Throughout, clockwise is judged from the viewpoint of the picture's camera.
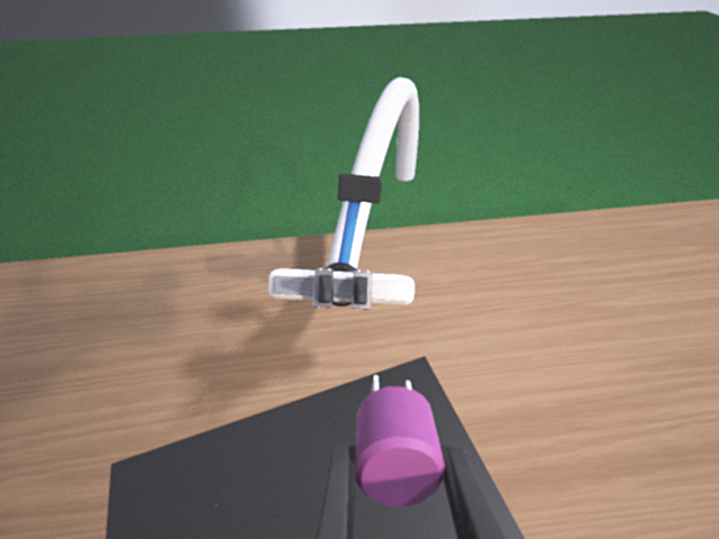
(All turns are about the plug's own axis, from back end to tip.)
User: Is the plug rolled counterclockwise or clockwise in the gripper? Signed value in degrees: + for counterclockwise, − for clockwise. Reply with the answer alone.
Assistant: -10
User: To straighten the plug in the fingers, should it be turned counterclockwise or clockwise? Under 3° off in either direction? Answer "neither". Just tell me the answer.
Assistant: Counterclockwise
